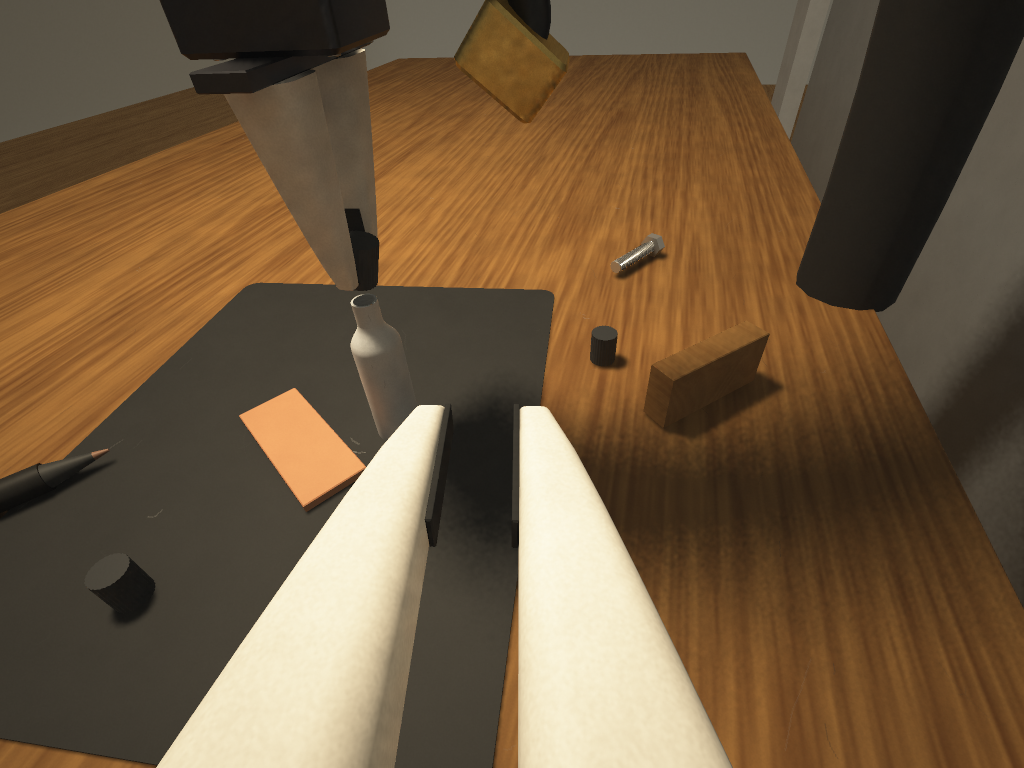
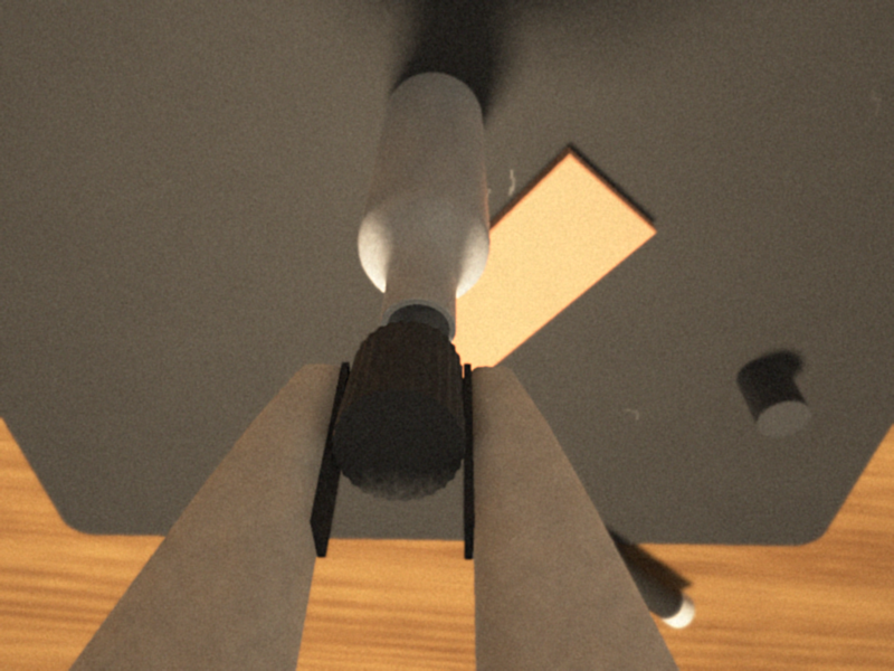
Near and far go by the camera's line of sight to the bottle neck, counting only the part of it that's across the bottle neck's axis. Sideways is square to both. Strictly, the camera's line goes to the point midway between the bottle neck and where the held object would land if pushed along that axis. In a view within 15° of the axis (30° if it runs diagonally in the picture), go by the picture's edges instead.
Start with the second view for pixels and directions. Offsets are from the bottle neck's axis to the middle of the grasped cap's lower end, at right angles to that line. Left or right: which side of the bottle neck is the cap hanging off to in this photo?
left
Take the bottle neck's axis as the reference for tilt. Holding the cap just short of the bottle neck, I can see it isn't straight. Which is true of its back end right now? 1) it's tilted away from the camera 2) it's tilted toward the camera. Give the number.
2
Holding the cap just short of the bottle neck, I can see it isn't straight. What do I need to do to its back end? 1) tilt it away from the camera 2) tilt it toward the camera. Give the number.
1
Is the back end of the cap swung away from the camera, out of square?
No
